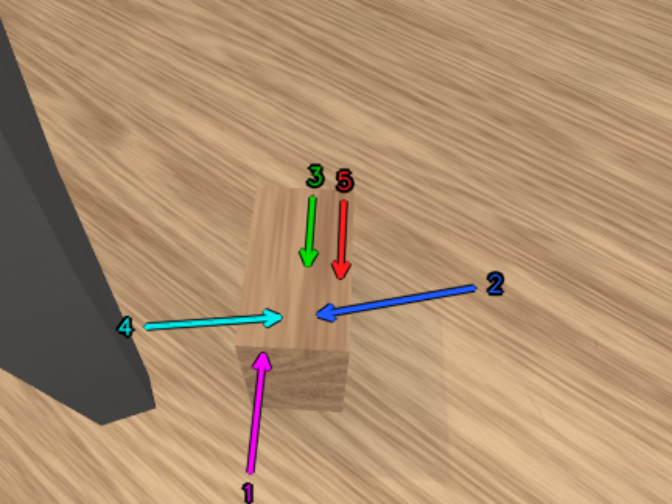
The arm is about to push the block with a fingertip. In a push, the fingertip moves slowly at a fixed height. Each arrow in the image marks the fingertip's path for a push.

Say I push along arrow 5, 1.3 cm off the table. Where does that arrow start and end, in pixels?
From [343, 202] to [340, 276]

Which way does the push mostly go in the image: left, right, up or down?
down

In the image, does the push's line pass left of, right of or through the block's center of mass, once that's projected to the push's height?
Right of it

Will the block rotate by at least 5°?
Yes
